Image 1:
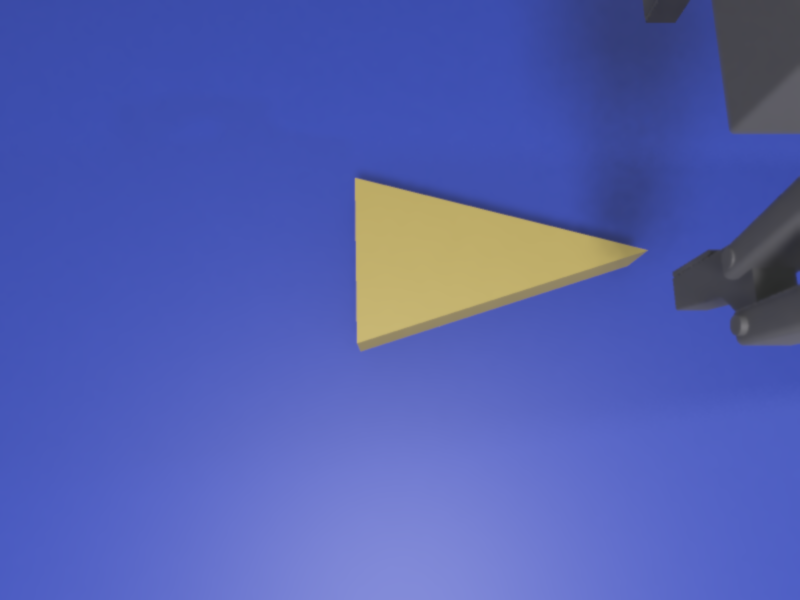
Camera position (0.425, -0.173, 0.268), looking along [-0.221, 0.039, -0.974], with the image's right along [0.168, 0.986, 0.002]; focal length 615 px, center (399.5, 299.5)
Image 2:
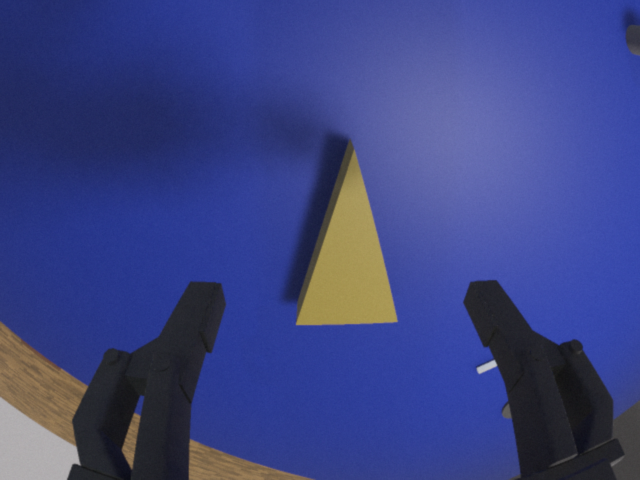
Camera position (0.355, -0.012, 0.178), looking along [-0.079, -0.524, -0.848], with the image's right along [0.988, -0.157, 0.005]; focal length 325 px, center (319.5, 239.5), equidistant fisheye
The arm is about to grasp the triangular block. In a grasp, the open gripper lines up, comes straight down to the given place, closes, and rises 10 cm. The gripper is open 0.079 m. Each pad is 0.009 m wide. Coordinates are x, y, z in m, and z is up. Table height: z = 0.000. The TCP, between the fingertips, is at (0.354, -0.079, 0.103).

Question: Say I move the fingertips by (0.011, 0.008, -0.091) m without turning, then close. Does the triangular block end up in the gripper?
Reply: Yes

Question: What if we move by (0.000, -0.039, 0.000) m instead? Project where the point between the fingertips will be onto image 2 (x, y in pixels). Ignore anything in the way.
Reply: (358, 367)

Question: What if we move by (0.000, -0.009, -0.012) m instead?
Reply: (349, 290)

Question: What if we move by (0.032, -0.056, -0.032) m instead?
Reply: (417, 325)

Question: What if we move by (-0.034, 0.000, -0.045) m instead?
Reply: (264, 235)

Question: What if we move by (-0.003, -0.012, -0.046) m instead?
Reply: (337, 246)

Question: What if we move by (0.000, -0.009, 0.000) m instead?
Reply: (353, 315)

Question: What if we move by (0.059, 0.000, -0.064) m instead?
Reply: (455, 189)
